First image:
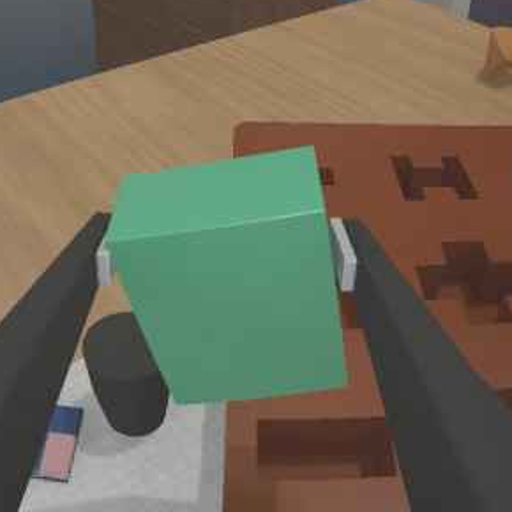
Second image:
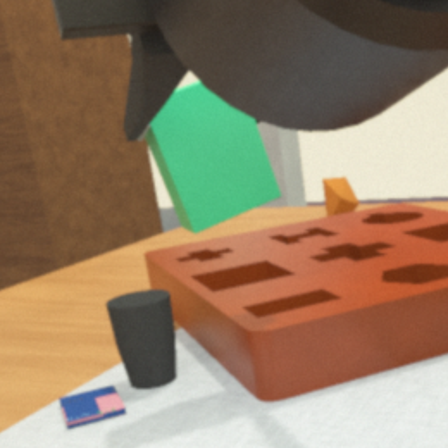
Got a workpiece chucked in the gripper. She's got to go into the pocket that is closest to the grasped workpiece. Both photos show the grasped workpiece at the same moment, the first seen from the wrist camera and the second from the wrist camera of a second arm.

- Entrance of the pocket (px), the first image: (325, 448)
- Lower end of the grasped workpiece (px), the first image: (260, 363)
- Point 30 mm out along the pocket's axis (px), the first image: (342, 391)
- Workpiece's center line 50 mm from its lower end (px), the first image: (216, 202)
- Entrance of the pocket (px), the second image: (291, 302)
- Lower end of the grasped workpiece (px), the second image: (231, 212)
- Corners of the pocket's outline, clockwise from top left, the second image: (241, 307), (322, 288), (342, 298), (257, 318)
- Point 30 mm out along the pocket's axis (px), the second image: (283, 236)
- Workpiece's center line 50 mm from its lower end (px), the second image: (186, 93)
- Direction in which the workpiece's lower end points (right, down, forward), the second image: [0.32, 0.87, 0.38]
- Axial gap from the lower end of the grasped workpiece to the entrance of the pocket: 44.5 mm
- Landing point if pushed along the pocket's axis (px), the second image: (246, 314)
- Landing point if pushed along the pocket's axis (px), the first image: (250, 453)
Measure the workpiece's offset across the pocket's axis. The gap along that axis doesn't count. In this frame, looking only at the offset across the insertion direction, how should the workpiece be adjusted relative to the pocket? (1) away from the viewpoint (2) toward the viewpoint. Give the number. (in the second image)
1
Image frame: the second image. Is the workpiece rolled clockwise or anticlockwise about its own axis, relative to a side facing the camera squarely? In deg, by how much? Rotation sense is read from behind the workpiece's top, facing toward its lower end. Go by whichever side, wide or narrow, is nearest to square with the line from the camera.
Anticlockwise, 15°
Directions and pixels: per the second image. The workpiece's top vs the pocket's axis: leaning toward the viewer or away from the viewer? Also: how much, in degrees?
Toward, 4°
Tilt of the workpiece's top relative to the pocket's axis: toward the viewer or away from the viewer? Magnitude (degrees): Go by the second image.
Toward, 4°
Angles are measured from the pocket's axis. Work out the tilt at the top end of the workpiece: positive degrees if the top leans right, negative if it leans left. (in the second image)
-12°
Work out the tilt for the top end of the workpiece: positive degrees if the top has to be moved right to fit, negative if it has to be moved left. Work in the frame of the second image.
+12°
